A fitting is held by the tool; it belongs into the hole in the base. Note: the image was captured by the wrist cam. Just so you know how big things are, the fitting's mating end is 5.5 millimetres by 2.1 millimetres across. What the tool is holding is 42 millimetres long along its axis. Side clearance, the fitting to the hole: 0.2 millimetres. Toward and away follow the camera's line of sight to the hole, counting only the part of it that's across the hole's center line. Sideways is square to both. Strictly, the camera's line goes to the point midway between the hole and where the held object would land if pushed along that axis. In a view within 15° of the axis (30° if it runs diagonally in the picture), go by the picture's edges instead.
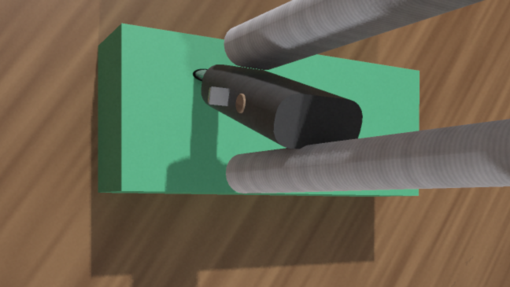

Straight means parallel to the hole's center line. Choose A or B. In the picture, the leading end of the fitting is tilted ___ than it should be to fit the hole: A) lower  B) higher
B

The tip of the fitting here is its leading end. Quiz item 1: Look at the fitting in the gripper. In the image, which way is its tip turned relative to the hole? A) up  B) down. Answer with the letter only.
A

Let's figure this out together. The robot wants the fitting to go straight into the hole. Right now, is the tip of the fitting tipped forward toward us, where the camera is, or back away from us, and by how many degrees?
Back away from us, 10 degrees.

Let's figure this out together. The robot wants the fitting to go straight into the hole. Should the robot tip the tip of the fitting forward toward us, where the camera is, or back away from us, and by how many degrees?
Forward toward us, 10 degrees.
